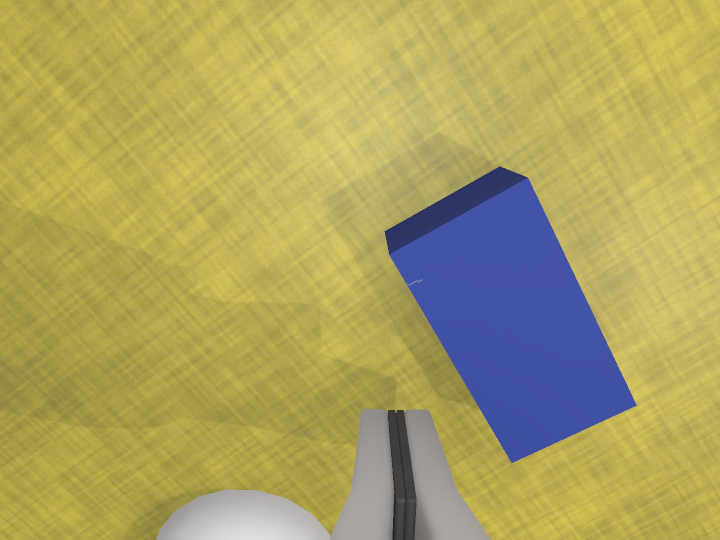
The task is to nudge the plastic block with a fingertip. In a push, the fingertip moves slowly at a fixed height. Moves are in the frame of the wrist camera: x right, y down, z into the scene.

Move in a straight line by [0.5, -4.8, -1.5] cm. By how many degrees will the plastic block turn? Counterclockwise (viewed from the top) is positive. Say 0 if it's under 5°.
-25
